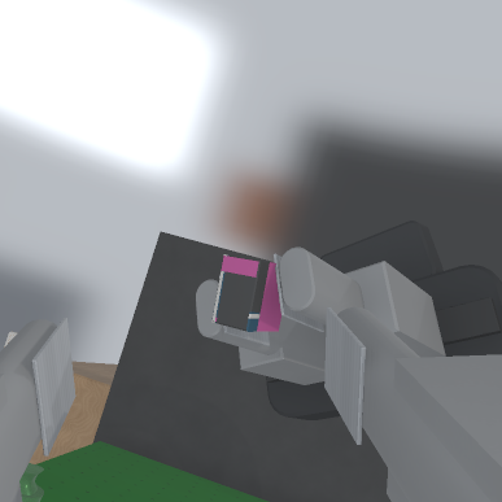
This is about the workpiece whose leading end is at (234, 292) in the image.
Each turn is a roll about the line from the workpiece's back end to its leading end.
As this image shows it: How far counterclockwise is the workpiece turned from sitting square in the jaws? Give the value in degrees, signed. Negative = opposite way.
-27
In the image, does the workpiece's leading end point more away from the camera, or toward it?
Toward
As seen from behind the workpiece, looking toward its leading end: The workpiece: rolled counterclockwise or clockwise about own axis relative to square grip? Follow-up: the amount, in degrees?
Counterclockwise, 27°
